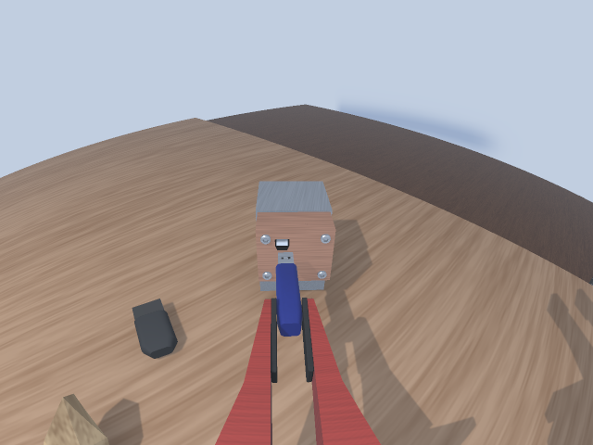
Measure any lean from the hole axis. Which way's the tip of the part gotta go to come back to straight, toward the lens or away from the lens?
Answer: Toward
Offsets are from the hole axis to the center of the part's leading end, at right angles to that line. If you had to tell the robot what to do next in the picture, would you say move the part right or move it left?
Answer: I'd say move it left.
